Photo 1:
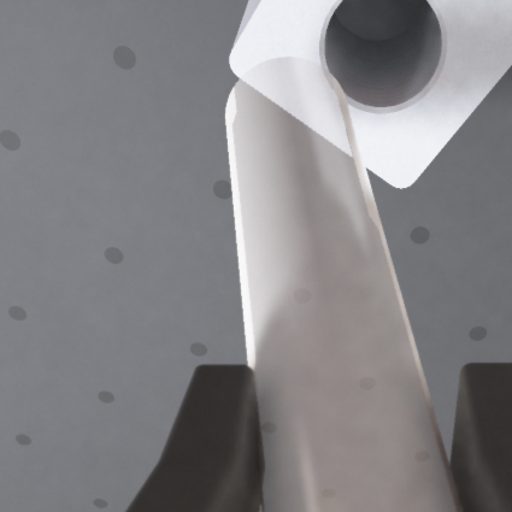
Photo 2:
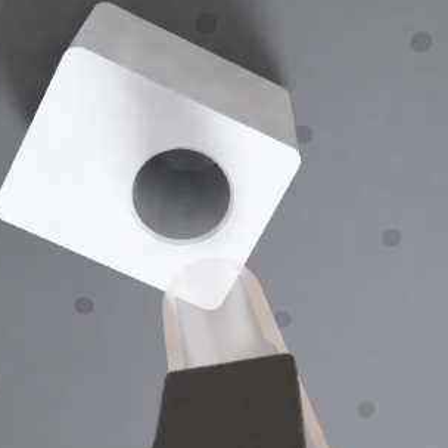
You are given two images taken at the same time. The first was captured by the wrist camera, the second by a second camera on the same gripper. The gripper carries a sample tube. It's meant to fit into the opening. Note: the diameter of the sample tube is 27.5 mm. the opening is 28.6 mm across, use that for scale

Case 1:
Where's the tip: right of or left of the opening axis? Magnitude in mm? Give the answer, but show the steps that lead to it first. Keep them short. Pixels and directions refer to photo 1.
Tip at (286,115), opening at (383,49)
Gap along the axis ≈ 25.0 mm
Pushed straight in, it lands at (293,76)
Its miss has a component of 88.7 px left
Scale that way ≈ 4.08 px/mm
Offset = 88.7 / 4.08 = 21.7 mm
So: left, 21.7 mm

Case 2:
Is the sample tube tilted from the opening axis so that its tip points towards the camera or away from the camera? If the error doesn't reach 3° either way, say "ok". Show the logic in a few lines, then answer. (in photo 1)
Tip at (286,115)
50 mm back along its center line: (312,256)
If it were straight, that would be at (269,225)
The difference has a component of 31.7 px away from the camera
At about 4.92 px/mm, that's 31.7 / 4.92 = 6.4 mm
Its rear end leans asin(6.4 / 50) = 7° that way, so its tip points towards the camera
So: towards

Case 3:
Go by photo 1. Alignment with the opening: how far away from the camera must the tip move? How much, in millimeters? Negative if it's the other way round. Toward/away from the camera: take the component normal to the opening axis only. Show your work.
Photo 1: tip at (286,115), opening at (383,49)
Photo 2: tip at (213,304), opening at (180,196)
Let g be the gap along the axis, d the offset away from photo 1's camera, and s the offset to the right in photo 1
s ≈ -21.7 mm
In photo 1 it looks 10.8 mm out along the axis: 0.3 g + 0.94 d + 0.16 s = 10.8
In photo 2 it looks 27.7 mm out along the axis: 0.4 g - 0.22 d - 0.89 s = 27.7
Solving: g = 24.9 mm, d = 7.2 mm
So: -7.2
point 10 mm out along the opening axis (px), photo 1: (384,63)
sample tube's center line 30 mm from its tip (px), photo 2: (224,348)
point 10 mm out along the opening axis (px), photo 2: (179,211)
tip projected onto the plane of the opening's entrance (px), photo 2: (214,261)
